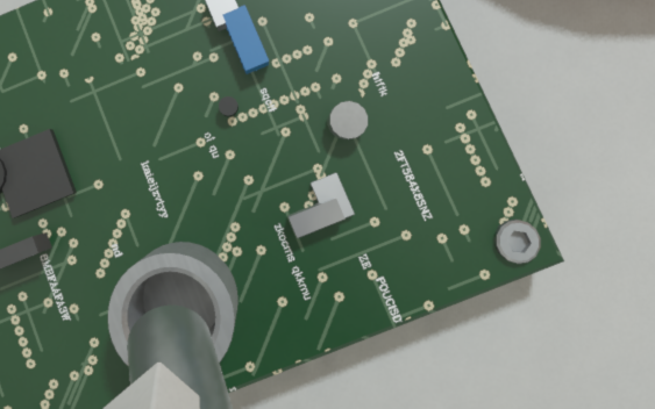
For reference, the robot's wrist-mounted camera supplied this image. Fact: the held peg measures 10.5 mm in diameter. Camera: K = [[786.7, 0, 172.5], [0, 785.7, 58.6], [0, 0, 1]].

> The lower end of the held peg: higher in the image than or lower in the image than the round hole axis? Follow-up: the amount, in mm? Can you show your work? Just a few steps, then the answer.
Tip at (169, 344), round hole at (170, 318)
Gap along the axis ≈ 9.3 mm
Pushed straight in, it lands at (177, 329)
Its miss has a component of 11.2 px down in the image
Scale that way ≈ 7.64 px/mm
Offset = 11.2 / 7.64 = 1.5 mm
So: Lower, 1.5 mm
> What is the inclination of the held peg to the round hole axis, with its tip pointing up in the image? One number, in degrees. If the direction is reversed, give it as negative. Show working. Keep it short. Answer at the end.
Tip at (169, 344)
10 mm back along its center line: (178, 391)
If it were straight, that would be at (158, 364)
The difference has a component of 28.1 px down in the image
At about 9.39 px/mm, that's 28.1 / 9.39 = 3.0 mm
Its back end leans asin(3.0 / 10) = 17° that way, so its tip points up in the image
So: +17
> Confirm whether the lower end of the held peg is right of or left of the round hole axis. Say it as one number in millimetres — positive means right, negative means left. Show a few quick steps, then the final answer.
Tip at (169, 344), round hole at (170, 318)
Gap along the axis ≈ 9.3 mm
Pushed straight in, it lands at (177, 329)
Its miss has a component of 6.8 px right
Scale that way ≈ 7.34 px/mm
Offset = 6.8 / 7.34 = 0.9 mm
So: +0.9
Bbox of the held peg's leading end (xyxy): [127, 305, 211, 383]
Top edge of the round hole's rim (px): (170, 272)
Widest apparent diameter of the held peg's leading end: 85 px
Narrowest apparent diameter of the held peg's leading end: 77 px
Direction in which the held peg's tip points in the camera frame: [-0.11, -0.17, 0.98]
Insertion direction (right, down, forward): [0.11, 0.13, 0.98]
